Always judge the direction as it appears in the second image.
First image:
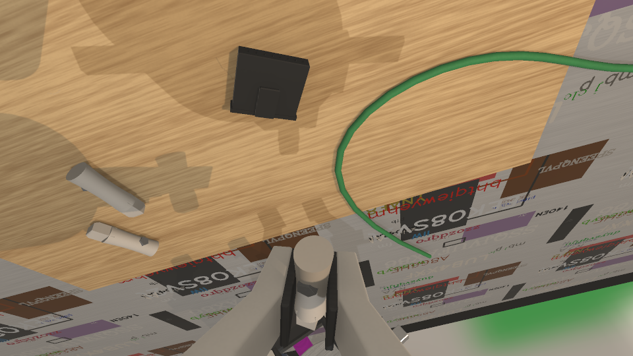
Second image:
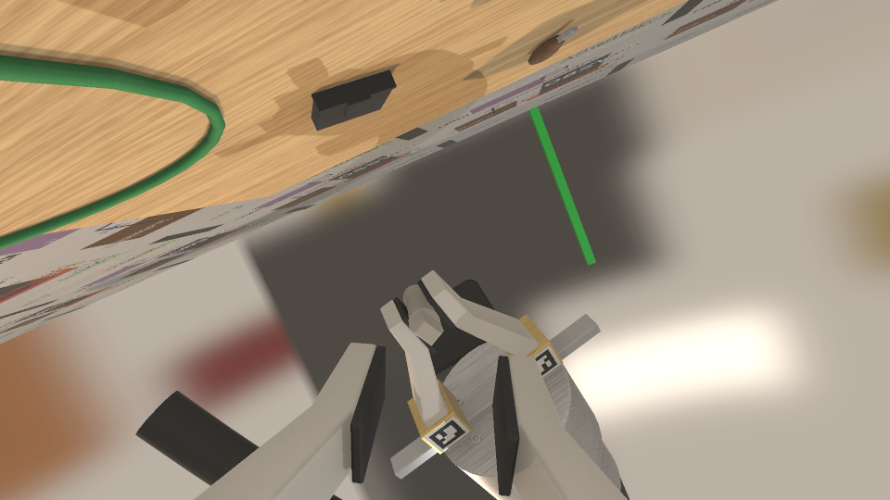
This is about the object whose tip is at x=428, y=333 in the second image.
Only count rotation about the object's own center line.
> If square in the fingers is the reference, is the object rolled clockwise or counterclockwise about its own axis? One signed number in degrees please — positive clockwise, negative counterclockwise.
-15
